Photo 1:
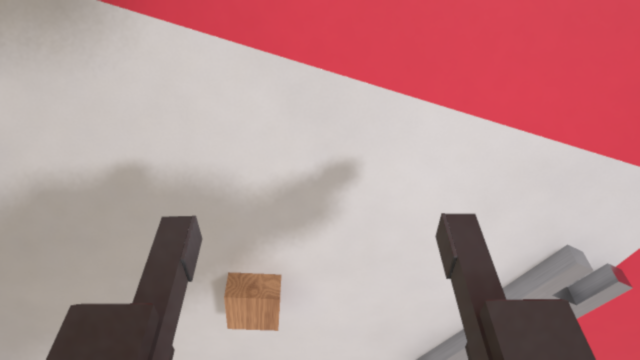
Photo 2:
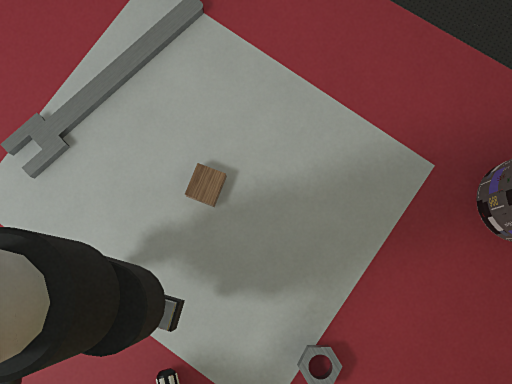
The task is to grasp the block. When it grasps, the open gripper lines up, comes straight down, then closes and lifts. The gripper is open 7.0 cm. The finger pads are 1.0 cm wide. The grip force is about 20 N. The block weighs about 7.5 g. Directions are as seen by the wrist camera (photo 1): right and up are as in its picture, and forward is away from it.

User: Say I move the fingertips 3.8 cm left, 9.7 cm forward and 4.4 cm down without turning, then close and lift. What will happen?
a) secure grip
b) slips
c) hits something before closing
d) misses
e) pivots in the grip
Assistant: a
